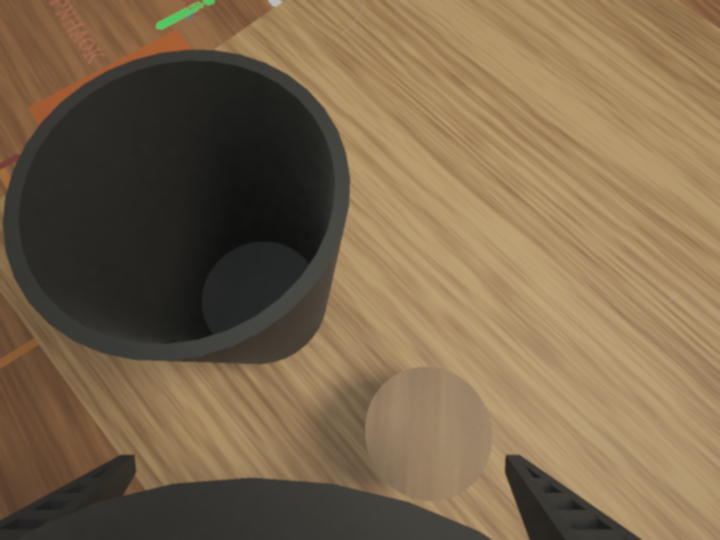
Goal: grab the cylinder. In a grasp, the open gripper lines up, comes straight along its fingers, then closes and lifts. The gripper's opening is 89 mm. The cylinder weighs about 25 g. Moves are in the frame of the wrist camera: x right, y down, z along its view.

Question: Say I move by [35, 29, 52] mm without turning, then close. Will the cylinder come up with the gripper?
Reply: No

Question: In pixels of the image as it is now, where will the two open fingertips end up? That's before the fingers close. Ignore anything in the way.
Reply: [305, 487] and [560, 487]

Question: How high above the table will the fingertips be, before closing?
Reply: 13 mm

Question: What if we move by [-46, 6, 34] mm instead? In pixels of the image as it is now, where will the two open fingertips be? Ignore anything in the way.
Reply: [38, 438] and [324, 438]

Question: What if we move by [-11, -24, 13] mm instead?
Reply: [115, 355] and [448, 354]
